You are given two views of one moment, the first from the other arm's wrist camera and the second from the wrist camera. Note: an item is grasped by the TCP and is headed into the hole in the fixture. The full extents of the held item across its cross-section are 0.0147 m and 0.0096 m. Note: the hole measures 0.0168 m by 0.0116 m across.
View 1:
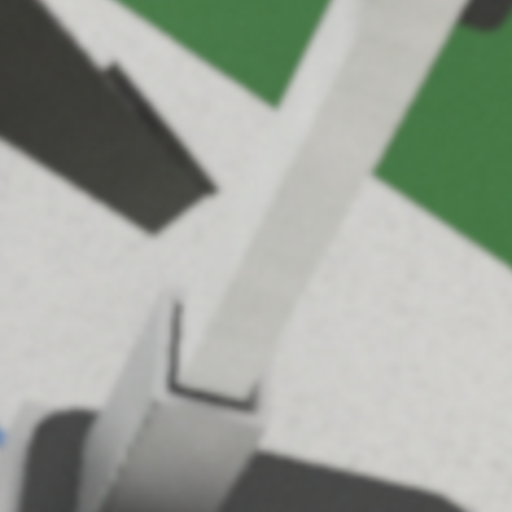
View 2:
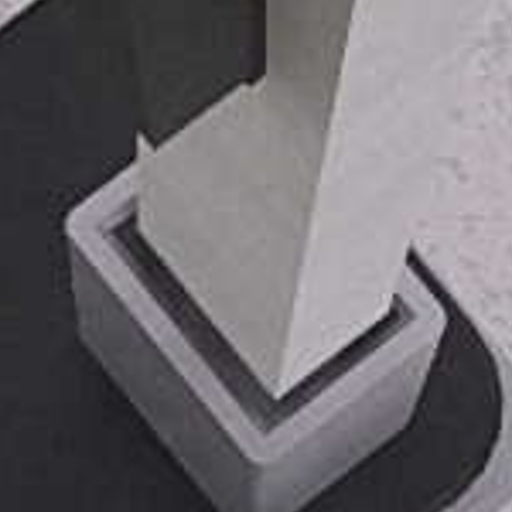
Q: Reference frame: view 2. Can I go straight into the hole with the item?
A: Yes. It's lined up and straight, so push it straight in.

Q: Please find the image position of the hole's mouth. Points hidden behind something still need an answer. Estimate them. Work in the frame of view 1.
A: (215, 354)

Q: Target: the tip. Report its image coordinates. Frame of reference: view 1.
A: (213, 351)

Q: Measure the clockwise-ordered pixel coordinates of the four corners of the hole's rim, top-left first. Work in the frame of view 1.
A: (178, 299), (257, 319), (253, 410), (171, 390)

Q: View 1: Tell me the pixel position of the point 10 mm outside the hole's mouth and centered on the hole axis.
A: (240, 307)

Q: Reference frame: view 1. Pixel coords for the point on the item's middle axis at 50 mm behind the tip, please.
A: (348, 92)

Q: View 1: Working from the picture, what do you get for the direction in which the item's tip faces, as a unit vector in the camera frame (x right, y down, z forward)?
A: [-0.44, 0.66, 0.60]

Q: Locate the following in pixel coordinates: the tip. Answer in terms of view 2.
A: (262, 271)

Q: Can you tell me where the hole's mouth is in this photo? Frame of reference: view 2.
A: (256, 271)

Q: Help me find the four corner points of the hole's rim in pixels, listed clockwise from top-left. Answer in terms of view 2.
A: (110, 227), (246, 122), (402, 315), (266, 421)

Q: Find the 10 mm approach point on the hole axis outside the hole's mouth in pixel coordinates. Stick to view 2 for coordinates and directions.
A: (259, 237)

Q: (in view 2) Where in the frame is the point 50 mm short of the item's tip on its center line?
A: (293, 67)

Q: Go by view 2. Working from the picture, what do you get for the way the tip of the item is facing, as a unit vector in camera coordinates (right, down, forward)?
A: [-0.06, 0.13, 0.99]

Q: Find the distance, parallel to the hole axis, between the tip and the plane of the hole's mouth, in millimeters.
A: 0.2 mm

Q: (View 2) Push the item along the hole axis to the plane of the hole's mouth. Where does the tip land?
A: (262, 271)

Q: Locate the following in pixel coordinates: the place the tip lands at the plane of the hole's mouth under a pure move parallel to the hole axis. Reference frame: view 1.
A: (213, 352)
